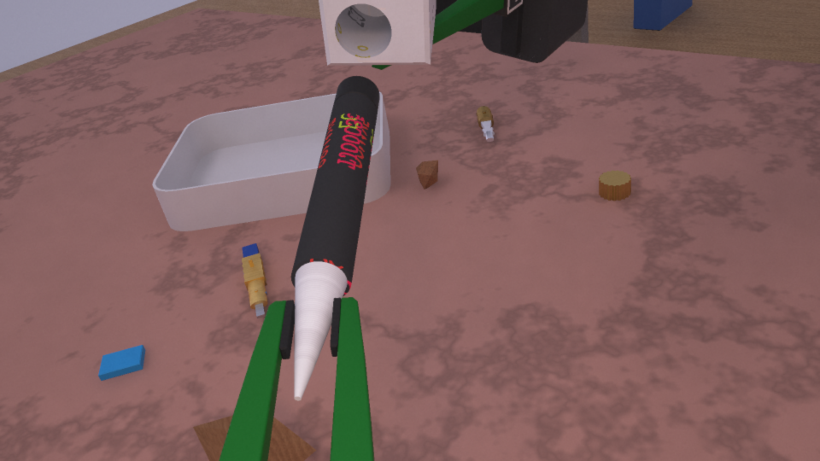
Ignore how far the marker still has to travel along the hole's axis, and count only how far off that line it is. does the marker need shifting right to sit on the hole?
no
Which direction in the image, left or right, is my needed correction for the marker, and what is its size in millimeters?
Left, 4.0 mm
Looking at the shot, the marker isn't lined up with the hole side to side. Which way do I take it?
Left
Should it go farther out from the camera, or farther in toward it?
Farther in toward the camera, 16.1 mm.
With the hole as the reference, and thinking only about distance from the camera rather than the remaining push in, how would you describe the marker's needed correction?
Closer to the camera
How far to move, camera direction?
16.1 mm toward the camera.
